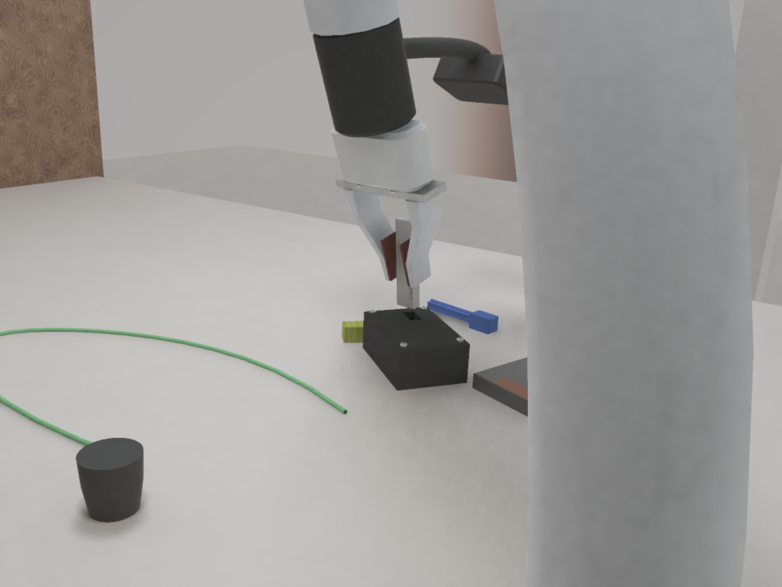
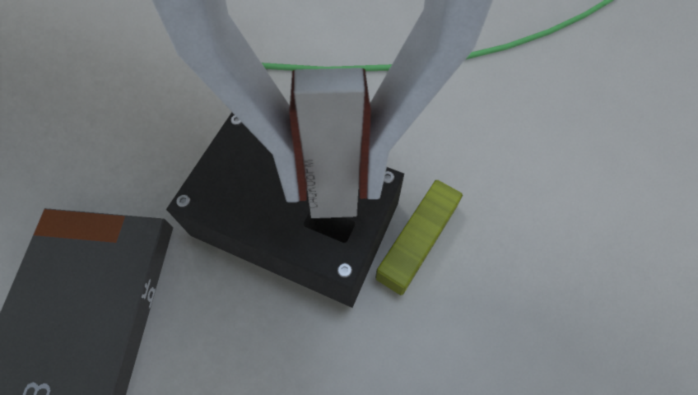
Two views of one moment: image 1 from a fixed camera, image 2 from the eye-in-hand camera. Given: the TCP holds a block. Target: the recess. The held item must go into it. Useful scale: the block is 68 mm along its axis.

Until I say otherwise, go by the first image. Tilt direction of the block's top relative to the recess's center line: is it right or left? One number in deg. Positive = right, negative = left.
-3
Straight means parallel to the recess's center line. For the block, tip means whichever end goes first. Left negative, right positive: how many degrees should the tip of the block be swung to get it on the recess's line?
-3°
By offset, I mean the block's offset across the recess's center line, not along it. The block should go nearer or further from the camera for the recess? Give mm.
Further, 0.7 mm.
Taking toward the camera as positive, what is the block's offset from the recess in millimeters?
0.7 mm
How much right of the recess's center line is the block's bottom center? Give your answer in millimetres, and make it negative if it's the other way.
-3.5
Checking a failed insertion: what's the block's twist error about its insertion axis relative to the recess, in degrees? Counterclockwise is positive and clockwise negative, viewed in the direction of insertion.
27°
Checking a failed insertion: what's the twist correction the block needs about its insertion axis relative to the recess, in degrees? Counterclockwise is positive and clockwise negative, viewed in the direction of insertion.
-27°
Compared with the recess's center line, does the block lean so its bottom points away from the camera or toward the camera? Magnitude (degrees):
Away, 2°
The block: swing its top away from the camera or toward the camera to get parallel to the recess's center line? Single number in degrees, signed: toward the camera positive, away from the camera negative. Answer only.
-2
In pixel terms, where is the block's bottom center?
[408, 305]
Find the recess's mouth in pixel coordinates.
[412, 315]
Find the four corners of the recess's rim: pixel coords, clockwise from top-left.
[402, 312], [413, 311], [422, 319], [410, 320]
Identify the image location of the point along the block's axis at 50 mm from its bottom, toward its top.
[407, 242]
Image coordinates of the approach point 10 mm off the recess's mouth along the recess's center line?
[412, 303]
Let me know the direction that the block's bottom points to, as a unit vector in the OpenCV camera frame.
[0.02, 0.94, 0.33]
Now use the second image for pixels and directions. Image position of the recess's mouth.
[329, 223]
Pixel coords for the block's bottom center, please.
[333, 208]
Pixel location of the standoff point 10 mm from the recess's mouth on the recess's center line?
[327, 213]
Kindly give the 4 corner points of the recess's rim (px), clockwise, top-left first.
[313, 204], [356, 222], [346, 244], [302, 225]
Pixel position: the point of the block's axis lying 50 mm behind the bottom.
[330, 125]
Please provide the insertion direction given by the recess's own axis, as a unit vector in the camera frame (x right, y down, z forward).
[0.01, 0.43, 0.90]
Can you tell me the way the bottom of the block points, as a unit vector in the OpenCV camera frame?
[-0.01, 0.49, 0.87]
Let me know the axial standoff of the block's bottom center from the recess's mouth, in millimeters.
8.3 mm
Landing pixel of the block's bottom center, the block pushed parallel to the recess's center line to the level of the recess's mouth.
[334, 217]
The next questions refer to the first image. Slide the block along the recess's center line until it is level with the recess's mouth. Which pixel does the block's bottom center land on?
[407, 315]
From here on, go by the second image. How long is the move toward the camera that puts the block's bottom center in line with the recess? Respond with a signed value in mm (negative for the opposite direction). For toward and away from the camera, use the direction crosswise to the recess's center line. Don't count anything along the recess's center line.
2.6
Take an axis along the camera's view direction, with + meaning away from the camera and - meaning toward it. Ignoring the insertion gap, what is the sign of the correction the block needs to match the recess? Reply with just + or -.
-
